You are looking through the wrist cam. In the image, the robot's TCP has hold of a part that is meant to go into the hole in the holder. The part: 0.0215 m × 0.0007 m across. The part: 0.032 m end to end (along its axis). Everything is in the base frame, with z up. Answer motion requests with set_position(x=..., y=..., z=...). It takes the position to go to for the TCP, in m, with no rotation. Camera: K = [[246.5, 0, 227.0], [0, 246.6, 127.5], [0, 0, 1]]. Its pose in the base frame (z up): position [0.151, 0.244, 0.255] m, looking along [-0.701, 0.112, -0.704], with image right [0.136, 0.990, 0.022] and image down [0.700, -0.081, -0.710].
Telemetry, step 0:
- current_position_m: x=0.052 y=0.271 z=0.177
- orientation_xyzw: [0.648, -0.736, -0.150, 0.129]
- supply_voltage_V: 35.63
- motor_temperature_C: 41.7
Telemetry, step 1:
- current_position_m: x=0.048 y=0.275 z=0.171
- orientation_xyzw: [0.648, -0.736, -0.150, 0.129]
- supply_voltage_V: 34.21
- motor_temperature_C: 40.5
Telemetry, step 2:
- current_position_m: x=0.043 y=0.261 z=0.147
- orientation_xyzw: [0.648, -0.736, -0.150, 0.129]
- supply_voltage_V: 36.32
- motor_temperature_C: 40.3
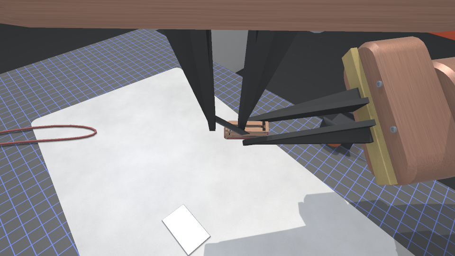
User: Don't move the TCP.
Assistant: set_position(x=0.043, y=0.261, z=0.147)
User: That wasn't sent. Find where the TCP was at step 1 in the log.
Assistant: x=0.048 y=0.275 z=0.171
